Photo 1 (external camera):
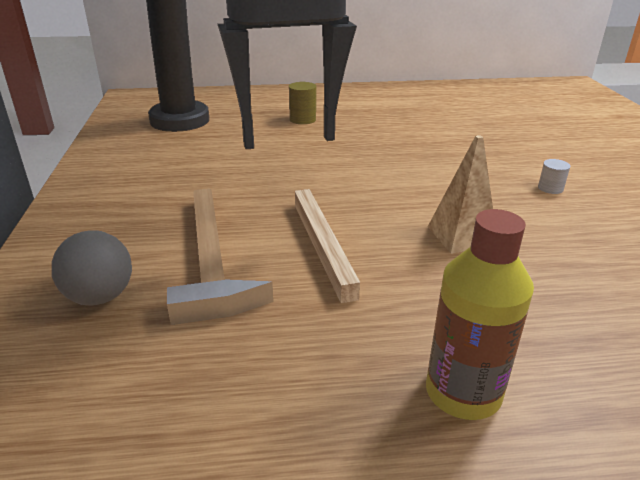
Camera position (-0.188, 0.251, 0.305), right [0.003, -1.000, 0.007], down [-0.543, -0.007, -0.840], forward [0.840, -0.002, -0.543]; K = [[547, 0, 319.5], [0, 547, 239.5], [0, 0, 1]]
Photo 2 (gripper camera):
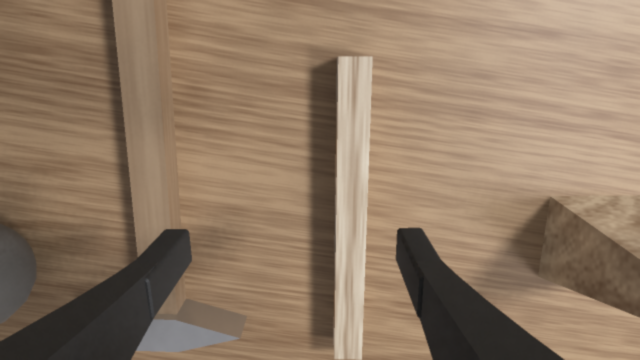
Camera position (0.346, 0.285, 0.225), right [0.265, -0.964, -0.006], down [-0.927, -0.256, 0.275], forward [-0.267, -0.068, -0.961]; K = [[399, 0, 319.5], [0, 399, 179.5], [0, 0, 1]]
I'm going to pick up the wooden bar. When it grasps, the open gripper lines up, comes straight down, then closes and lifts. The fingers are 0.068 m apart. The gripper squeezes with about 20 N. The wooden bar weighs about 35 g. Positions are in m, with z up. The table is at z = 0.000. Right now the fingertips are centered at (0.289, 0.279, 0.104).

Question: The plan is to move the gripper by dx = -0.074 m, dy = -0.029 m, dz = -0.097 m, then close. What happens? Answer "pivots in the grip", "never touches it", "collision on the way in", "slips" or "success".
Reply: success

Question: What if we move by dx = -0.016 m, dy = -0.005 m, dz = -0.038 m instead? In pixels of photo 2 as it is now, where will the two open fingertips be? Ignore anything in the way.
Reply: (223, 242) and (379, 241)

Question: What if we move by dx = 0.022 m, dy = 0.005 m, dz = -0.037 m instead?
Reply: (216, 155) and (384, 154)

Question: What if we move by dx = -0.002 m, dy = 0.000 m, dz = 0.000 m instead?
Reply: (191, 250) and (395, 249)
